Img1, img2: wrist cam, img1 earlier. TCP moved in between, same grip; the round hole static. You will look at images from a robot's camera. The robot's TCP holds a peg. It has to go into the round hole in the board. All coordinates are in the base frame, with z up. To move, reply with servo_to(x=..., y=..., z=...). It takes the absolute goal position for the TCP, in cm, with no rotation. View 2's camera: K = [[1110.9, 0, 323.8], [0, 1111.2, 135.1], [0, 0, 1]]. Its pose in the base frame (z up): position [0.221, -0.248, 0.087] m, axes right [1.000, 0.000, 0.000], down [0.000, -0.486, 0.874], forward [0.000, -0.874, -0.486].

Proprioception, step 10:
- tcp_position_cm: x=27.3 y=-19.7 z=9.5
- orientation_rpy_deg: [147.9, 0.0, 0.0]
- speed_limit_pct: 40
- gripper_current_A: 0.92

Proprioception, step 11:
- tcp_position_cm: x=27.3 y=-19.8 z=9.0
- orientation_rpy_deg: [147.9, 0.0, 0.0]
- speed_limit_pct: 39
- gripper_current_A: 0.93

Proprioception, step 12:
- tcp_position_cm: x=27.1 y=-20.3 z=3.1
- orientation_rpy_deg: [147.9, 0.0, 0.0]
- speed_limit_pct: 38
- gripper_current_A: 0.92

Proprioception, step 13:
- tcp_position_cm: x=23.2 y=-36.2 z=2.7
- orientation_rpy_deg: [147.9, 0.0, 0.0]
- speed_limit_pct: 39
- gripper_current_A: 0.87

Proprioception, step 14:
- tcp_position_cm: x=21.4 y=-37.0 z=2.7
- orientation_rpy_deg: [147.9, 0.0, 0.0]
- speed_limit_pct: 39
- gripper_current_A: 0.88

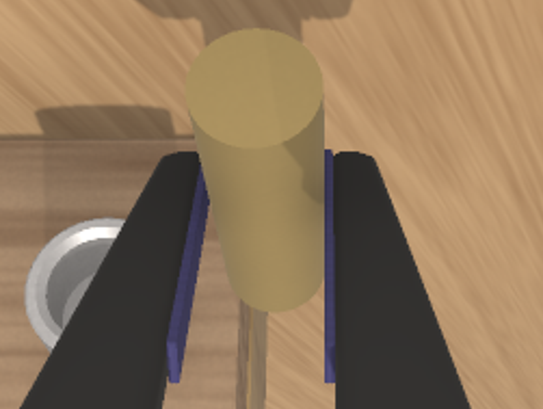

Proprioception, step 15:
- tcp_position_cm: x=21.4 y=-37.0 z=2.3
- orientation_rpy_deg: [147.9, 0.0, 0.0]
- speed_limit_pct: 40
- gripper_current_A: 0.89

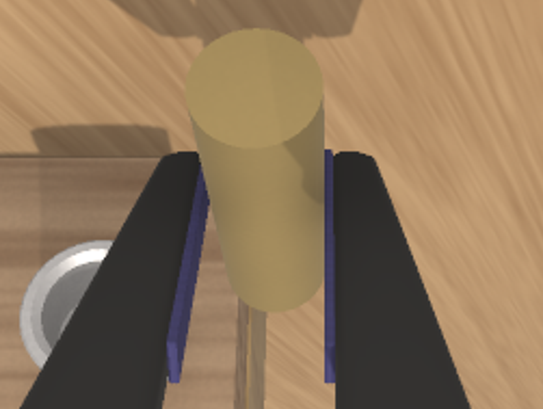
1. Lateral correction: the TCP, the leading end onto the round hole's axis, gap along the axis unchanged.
servo_to(x=18.9, y=-37.0, z=2.8)
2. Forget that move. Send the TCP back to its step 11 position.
servo_to(x=27.3, y=-19.8, z=9.0)
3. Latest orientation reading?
[147.9, 0.0, 0.0]
